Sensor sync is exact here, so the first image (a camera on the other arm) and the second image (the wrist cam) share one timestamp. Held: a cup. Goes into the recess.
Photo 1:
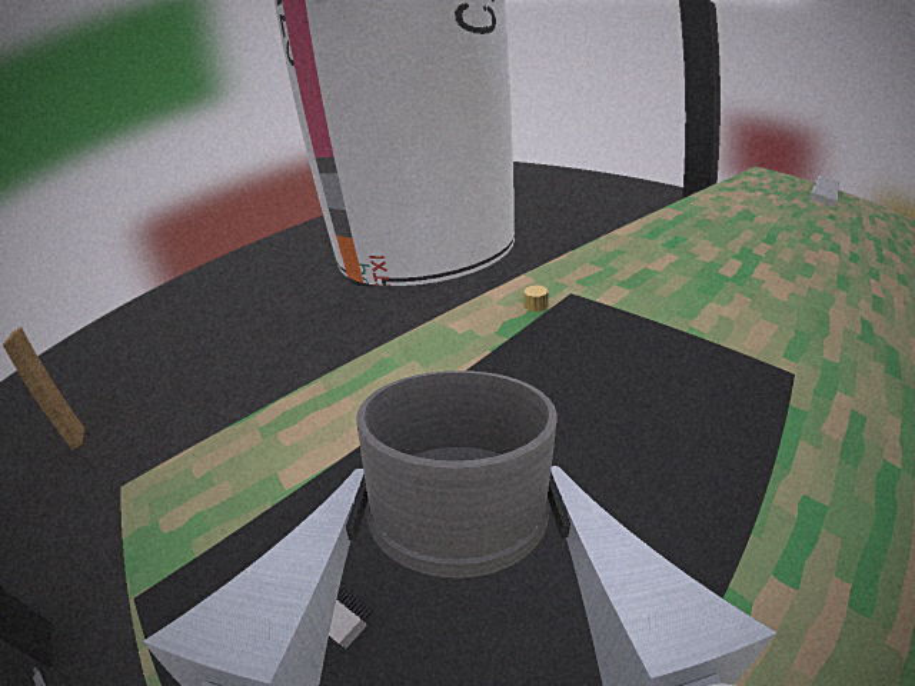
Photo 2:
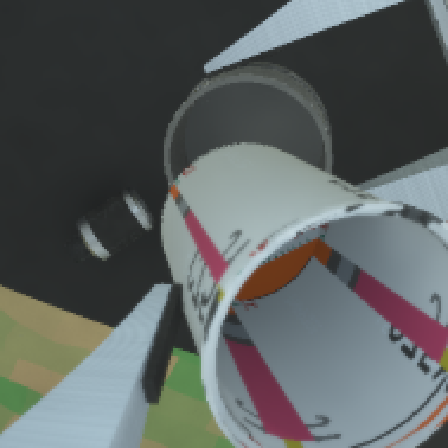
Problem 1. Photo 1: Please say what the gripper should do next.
Tilt the cup's back end 6° to the right and 18° further from the camera, pivoting on its tip. Move the cup 8.1 mm to the right. Then push it straight in.
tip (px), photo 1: [425, 243]
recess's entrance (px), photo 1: [456, 408]
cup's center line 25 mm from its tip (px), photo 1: [411, 155]
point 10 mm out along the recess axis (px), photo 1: [456, 378]
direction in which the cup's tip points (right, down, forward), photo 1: [0.10, 0.80, 0.59]
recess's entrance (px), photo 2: [247, 160]
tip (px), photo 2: [244, 224]
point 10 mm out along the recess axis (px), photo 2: [245, 166]
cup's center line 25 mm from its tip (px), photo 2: [268, 252]
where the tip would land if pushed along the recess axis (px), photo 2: [254, 180]
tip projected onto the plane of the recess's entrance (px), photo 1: [430, 407]
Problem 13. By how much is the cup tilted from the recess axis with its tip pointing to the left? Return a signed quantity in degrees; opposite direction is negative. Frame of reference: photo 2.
+19
